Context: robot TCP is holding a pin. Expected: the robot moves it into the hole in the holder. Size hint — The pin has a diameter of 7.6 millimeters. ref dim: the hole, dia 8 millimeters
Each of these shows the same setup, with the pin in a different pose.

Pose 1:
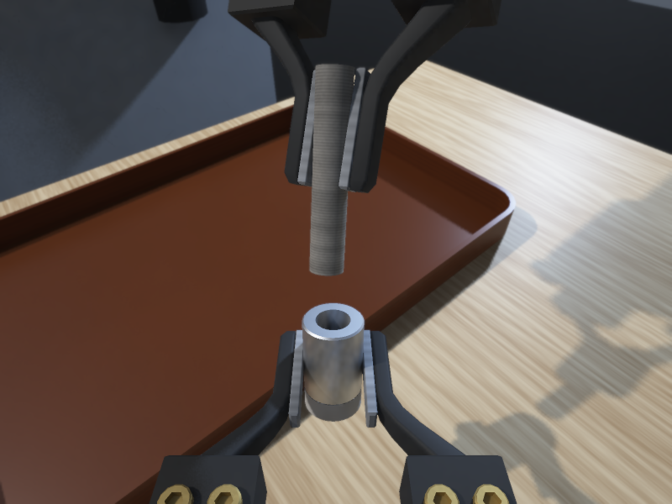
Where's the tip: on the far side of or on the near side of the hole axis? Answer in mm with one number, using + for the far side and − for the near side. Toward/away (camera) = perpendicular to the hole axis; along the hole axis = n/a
3.0
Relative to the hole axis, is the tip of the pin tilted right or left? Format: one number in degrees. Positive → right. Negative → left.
-3
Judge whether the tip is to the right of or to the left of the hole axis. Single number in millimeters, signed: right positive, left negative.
-1.4
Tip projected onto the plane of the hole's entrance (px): (326,311)

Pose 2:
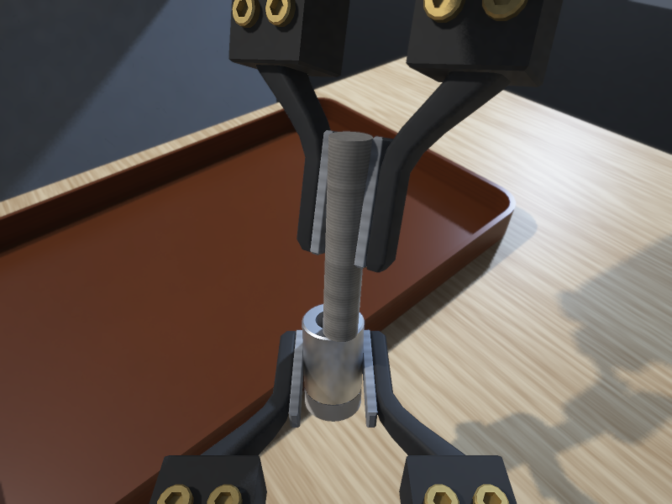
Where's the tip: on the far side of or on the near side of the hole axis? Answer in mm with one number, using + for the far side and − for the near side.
-4.5
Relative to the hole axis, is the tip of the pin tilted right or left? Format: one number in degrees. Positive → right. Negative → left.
-2
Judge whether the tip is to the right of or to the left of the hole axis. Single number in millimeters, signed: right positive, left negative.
1.6
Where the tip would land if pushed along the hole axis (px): (340,331)

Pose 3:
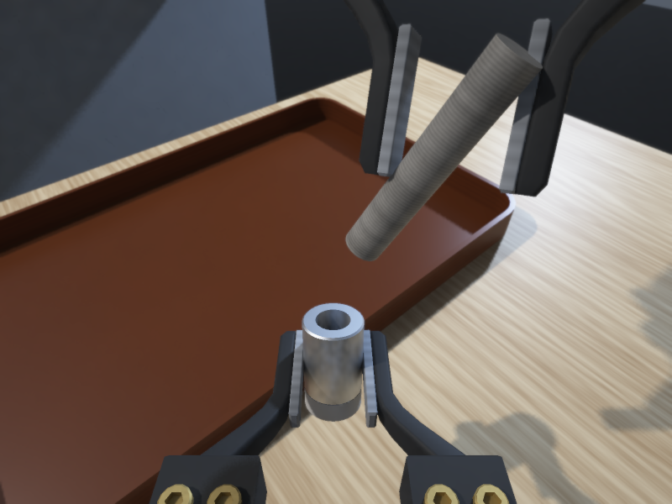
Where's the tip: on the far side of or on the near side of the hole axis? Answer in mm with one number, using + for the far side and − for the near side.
-3.9
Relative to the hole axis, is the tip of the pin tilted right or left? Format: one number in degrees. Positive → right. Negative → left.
-28
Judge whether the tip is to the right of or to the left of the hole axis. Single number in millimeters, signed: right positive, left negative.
5.9
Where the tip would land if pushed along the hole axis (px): (359,330)

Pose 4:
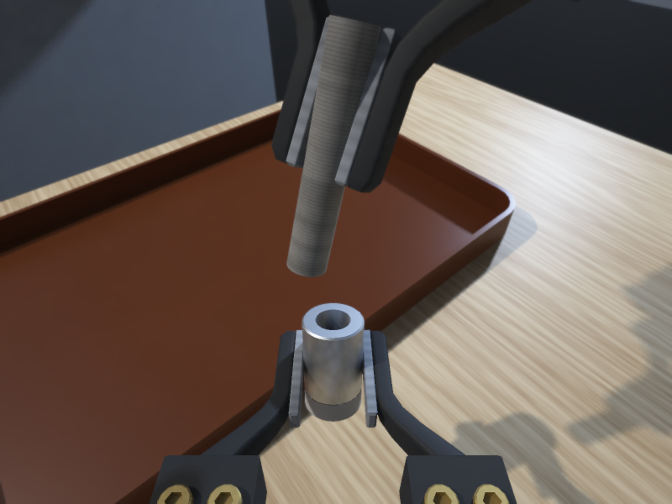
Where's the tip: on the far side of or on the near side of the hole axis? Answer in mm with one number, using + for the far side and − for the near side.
-8.2
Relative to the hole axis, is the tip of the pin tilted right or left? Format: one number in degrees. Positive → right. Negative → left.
-11
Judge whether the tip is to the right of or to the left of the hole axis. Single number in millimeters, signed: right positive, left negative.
-5.3
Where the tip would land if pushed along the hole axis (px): (309,343)

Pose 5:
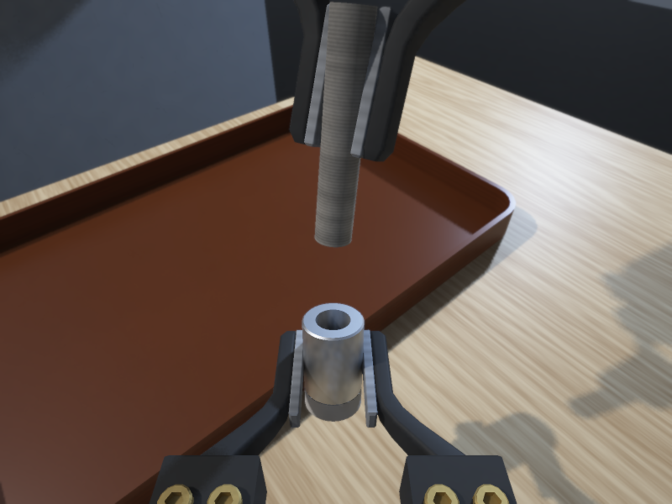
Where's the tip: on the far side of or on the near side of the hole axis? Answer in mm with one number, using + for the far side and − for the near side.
0.0
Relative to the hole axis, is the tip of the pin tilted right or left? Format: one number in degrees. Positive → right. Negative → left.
-4
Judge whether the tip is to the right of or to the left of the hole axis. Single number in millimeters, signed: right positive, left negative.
0.0
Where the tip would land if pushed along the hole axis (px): (333,319)

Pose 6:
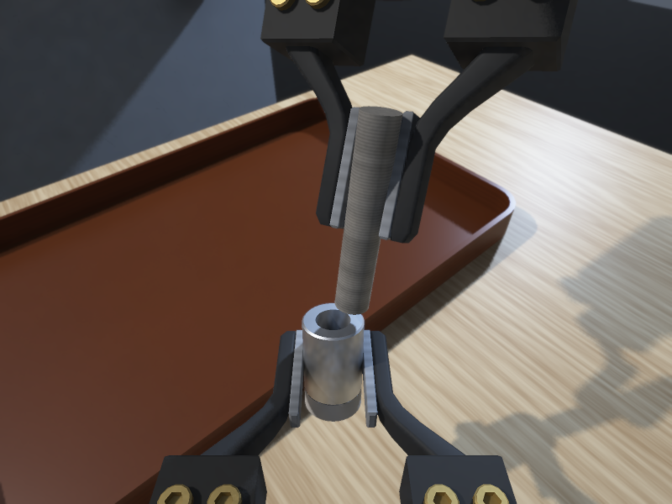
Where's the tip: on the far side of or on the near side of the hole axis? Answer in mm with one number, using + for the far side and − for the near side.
-0.2
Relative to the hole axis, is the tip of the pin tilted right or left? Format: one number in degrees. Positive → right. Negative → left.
-6
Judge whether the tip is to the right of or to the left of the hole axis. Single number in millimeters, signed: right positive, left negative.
4.1
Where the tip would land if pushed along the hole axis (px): (351,320)

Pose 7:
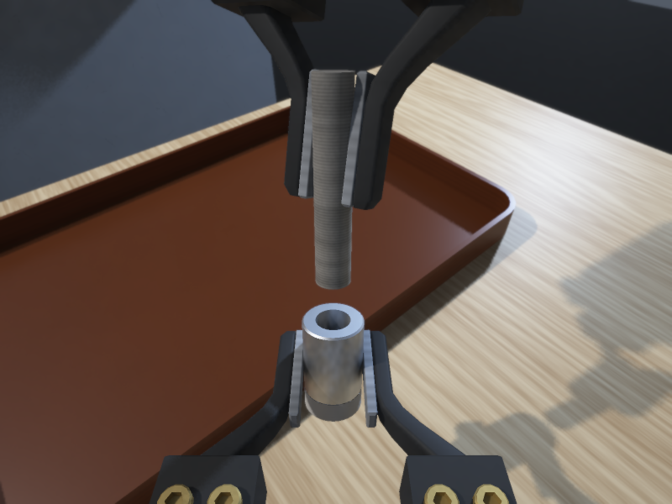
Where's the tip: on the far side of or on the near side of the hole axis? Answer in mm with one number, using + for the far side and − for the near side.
0.0
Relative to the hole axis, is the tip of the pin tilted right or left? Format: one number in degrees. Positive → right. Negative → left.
0
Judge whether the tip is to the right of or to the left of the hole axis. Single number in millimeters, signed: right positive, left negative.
0.0
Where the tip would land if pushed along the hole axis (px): (333,319)

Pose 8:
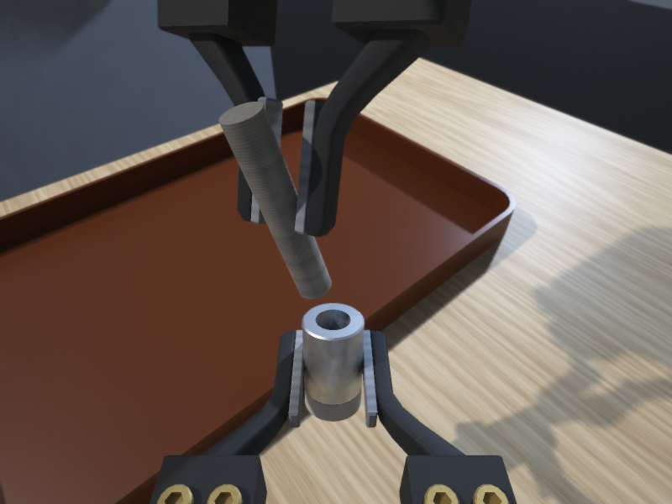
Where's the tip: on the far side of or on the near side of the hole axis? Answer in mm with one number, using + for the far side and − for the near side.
2.4
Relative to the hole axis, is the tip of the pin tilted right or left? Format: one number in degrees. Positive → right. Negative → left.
15
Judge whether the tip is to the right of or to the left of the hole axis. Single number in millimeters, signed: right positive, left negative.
-3.9
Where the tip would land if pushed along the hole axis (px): (315,313)
